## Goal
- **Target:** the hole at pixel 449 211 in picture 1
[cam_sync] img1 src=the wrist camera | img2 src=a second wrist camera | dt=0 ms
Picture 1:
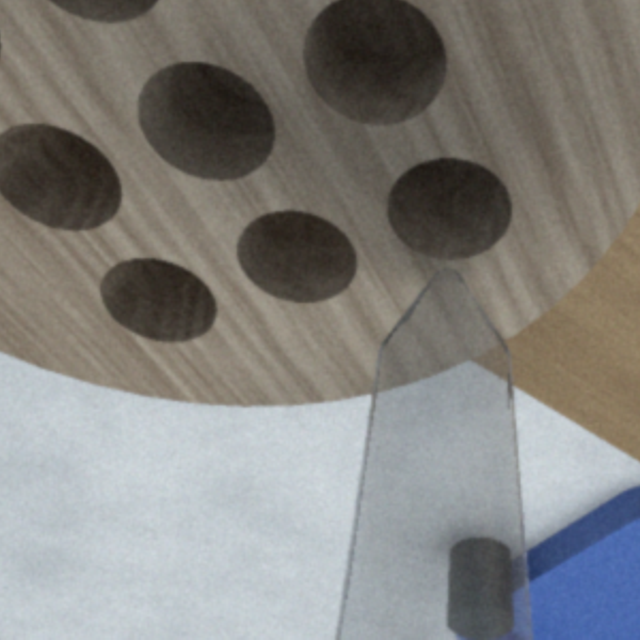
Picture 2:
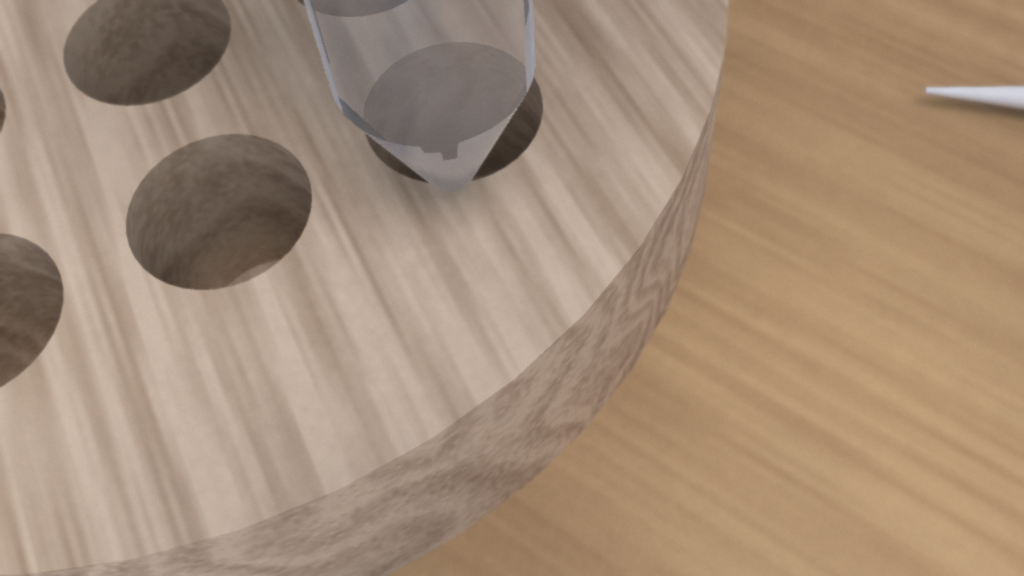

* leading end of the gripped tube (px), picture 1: (447,278)
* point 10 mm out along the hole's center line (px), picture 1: (447,241)
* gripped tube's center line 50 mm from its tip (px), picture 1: (439,511)
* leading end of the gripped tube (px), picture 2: (451,173)
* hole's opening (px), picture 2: (452,110)
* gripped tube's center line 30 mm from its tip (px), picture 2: (424,20)
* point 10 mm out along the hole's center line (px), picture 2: (444,64)
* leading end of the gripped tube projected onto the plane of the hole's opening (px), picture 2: (454,192)
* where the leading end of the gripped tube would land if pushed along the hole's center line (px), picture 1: (448,264)

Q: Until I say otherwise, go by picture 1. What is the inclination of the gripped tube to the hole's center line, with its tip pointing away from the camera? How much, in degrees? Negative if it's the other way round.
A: 0

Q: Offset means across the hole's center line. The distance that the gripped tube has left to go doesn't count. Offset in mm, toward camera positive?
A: -15.0 mm

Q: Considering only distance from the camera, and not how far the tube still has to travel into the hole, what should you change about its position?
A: Move it closer to the camera

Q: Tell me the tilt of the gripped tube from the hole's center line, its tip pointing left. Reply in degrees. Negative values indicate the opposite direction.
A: +1

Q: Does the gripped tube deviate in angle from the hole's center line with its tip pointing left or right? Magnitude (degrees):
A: left, 1°
